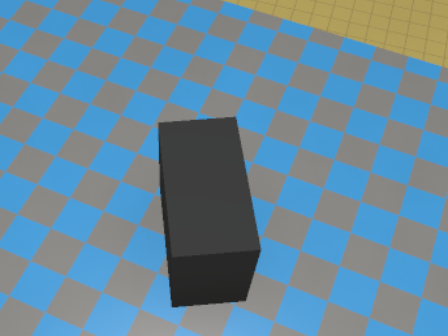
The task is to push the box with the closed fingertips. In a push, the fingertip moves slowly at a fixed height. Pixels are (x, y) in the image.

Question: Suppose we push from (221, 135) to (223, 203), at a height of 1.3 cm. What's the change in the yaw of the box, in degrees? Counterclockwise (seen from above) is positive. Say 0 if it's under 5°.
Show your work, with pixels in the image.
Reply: In the image, it goes mostly down.
The center of mass is at (203, 214). Projected to the push's height, it's at (201, 228).
The push's line passes right of the center of mass.
Pushing down, right of the center of mass, turns it clockwise.
Answer: -27
